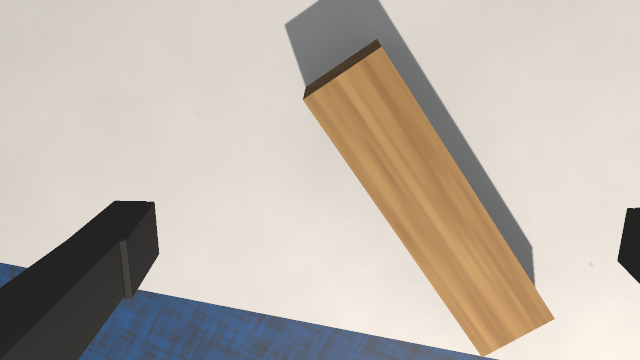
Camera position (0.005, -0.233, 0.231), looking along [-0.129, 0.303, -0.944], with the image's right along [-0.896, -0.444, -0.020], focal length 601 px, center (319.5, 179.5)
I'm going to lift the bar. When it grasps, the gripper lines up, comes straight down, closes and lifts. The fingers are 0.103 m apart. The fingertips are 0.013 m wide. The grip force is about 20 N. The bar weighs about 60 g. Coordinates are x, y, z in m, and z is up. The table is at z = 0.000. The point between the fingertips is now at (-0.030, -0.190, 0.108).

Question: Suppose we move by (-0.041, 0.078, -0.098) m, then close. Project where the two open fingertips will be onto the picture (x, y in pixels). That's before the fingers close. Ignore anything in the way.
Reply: (244, 324) and (487, 328)

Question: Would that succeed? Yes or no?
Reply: No
